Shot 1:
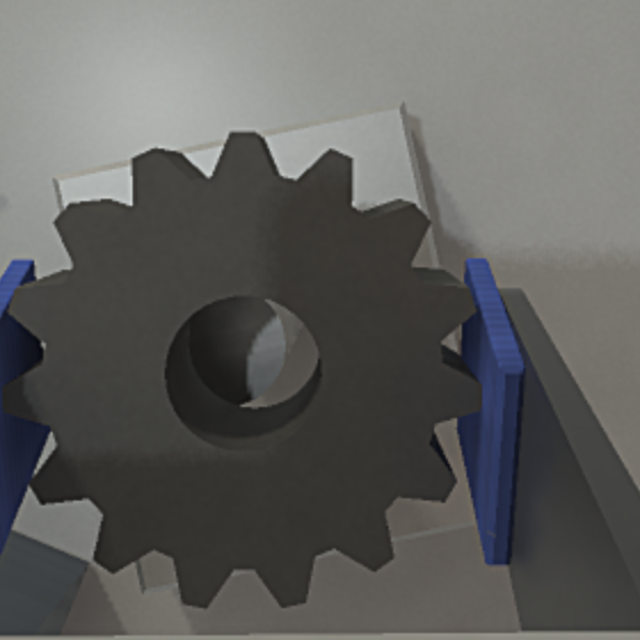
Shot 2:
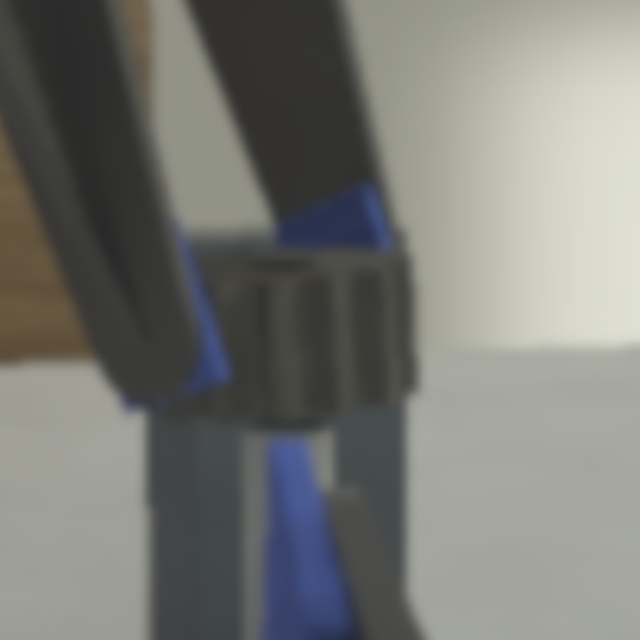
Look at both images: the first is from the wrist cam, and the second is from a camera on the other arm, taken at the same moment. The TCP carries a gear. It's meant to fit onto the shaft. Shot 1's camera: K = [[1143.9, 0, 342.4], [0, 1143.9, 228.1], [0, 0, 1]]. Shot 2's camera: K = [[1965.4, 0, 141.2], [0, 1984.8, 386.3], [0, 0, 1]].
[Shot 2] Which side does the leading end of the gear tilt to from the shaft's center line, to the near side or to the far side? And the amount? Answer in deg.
0°
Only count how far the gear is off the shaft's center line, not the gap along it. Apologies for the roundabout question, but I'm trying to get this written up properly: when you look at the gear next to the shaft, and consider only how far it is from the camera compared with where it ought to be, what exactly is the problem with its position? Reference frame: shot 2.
It's too close to the camera
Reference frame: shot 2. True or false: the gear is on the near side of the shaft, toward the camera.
True
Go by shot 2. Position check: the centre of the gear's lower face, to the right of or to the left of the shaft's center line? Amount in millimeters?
left, 1.5 mm
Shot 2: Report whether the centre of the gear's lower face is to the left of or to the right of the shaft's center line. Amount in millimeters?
left, 1.5 mm
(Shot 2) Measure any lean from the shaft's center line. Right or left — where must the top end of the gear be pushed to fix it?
It must be pushed to the right.
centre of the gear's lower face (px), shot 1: x=254, y=342
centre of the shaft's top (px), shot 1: x=223, y=345
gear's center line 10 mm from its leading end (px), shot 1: x=248, y=359
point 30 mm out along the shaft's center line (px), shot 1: x=176, y=392
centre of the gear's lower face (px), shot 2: x=276, y=394
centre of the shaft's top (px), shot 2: x=287, y=426
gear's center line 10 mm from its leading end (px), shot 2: x=272, y=320
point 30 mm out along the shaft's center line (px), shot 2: x=286, y=204
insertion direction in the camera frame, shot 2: [0.02, 0.99, 0.17]
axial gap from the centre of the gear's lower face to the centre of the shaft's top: 5.0 mm
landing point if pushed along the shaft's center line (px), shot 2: x=276, y=431
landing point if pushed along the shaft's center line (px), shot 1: x=259, y=336
